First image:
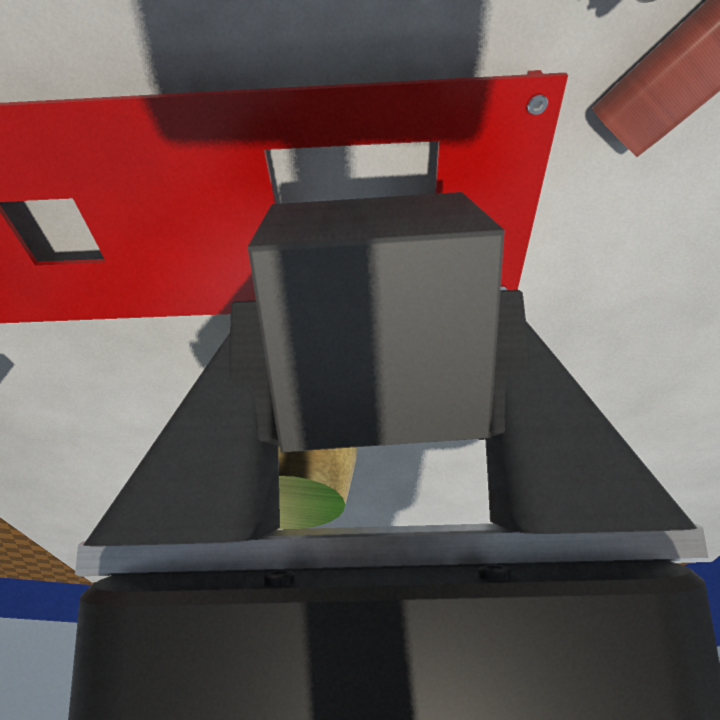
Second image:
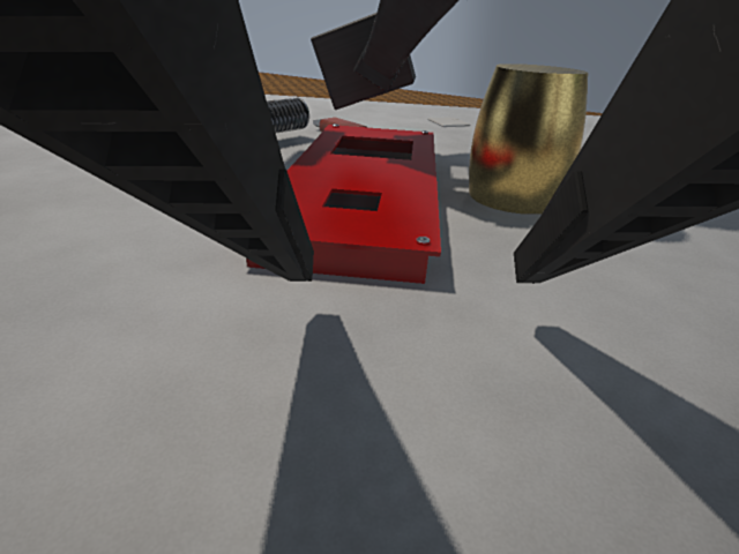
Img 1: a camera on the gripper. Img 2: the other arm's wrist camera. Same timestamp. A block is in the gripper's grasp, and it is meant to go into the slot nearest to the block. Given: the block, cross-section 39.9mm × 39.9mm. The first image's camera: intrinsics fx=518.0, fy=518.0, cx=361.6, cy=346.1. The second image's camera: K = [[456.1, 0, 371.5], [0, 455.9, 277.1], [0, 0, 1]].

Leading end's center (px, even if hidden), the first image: (371, 286)
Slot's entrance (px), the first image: (356, 220)
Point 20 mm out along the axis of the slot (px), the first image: (356, 269)
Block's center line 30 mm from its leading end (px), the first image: (380, 346)
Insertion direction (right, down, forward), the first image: [-0.01, -0.75, 0.67]
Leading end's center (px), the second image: (377, 93)
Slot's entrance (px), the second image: (374, 146)
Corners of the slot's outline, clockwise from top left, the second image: (342, 135), (413, 140), (411, 160), (329, 154)
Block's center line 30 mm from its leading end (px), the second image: (359, 30)
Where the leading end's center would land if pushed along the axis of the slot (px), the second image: (375, 145)
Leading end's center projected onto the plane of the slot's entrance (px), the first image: (369, 219)

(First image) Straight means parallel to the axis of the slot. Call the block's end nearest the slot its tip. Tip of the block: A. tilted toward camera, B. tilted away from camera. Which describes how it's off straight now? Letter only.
B

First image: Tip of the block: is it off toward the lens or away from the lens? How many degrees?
Away from the lens, 21°

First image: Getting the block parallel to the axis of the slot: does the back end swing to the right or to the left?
Left

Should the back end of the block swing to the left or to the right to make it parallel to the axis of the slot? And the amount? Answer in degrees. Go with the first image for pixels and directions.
Left, 2°
